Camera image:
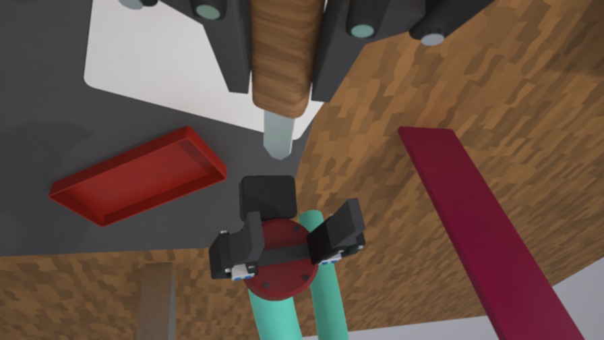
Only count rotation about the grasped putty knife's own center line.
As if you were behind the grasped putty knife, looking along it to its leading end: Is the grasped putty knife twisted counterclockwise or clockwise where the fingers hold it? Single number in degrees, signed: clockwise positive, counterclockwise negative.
+17
